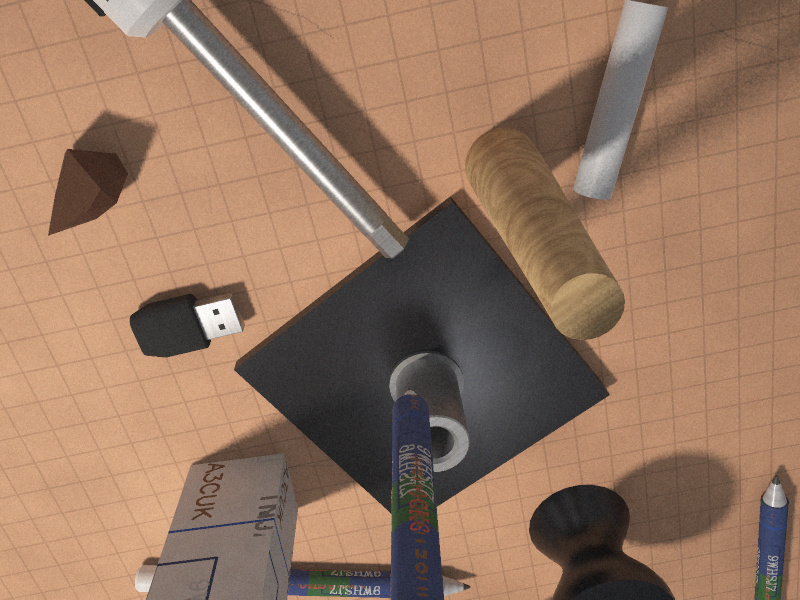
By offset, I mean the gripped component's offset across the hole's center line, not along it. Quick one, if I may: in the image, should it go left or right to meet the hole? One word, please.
right
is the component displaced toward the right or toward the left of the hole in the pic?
toward the left
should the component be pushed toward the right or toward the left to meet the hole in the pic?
toward the right
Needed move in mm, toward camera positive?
-20.6 mm
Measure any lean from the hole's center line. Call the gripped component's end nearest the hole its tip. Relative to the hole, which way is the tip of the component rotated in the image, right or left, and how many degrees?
Right, 2 degrees
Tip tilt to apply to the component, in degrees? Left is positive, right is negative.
+2°
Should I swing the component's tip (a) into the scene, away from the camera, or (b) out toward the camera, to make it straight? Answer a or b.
b
